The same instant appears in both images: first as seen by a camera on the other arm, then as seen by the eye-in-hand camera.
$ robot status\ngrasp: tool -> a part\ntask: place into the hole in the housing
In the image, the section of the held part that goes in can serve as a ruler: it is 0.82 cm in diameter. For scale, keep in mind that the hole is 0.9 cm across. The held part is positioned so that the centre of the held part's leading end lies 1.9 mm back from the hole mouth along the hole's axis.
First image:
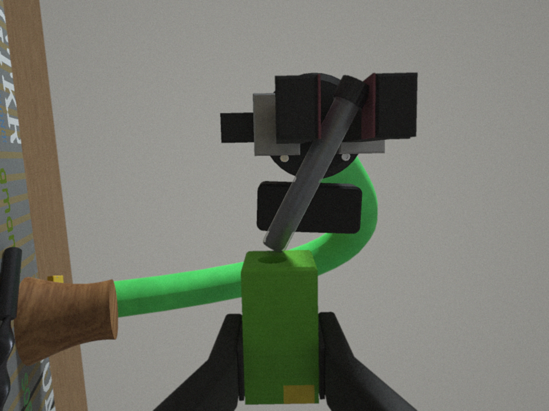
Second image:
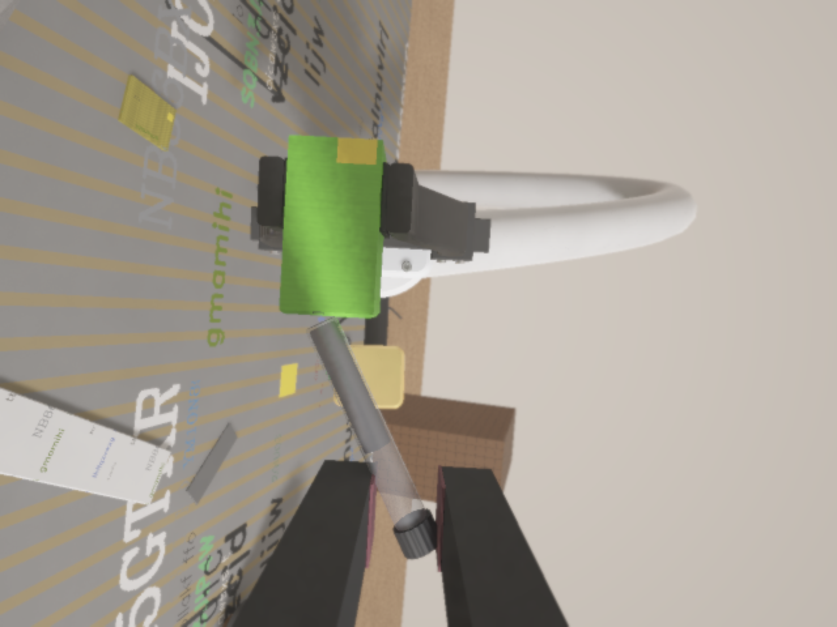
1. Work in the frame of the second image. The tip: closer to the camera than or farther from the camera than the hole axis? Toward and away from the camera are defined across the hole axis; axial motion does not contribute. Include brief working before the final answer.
Tip at [320, 323], hole at [326, 314]
Gap along the axis ≈ 1.9 mm
Pushed straight in, it lands at [321, 315]
Its miss has a component of 0.9 px closer to the camera
Scale that way ≈ 0.11 px/mm
Offset = 0.9 / 0.11 = 8.2 mm
Answer: Closer

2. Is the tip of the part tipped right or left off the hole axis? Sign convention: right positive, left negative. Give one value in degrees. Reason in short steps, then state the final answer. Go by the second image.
Tip at [320, 323]
50 mm back along its center line: [406, 510]
If it were straight, that would be at [309, 529]
The difference has a component of 95.5 px right
At about 4.14 px/mm, that's 95.5 / 4.14 = 23.1 mm
Its rear end leans asin(23.1 / 50) = 28° that way, so its tip points left
Answer: -28

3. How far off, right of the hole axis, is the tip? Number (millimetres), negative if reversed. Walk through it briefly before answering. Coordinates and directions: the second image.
Tip at [320, 323], hole at [326, 314]
Gap along the axis ≈ 1.9 mm
Pushed straight in, it lands at [321, 315]
Its miss has a component of 5.3 px left
Scale that way ≈ 4.02 px/mm
Offset = 5.3 / 4.02 = 1.3 mm
Answer: -1.3

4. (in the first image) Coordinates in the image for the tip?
[272, 247]

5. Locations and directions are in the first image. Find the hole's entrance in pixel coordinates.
[272, 259]

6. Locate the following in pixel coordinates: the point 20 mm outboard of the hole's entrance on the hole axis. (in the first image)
[270, 196]

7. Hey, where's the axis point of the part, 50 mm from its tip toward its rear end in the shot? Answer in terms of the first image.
[343, 110]

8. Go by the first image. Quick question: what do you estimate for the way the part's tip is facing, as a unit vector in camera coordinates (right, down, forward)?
[-0.45, 0.89, 0.12]

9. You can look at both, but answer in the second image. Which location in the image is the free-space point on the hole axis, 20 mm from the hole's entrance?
[322, 391]

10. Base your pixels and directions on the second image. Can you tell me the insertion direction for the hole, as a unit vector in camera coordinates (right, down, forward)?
[0.05, -1.00, 0.01]

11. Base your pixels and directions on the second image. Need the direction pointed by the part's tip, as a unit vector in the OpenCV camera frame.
[-0.42, -0.91, 0.01]

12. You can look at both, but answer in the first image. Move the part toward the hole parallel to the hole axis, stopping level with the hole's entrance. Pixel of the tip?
[273, 252]
